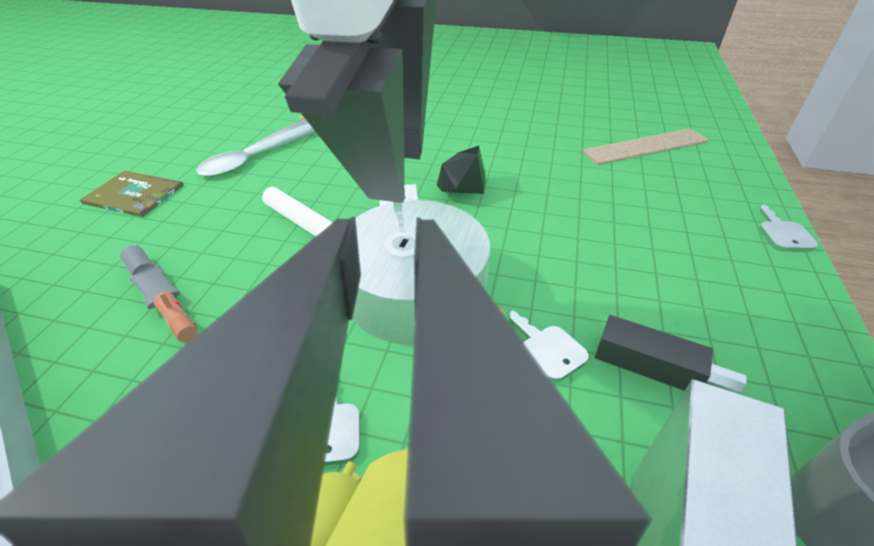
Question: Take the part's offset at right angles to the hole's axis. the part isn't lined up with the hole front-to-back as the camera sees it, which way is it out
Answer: forward, toward the camera
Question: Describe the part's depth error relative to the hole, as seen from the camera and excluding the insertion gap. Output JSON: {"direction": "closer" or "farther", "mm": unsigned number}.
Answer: {"direction": "closer", "mm": 2}
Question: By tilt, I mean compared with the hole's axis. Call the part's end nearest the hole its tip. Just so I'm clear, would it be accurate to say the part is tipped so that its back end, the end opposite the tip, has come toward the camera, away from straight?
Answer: Yes
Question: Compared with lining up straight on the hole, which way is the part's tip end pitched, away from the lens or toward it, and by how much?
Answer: Away from the lens, 6.4°
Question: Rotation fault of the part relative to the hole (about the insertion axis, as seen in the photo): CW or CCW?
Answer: CCW
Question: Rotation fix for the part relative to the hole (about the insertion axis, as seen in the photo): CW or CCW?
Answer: CW
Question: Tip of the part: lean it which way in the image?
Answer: Left
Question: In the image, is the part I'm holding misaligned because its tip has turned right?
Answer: Yes
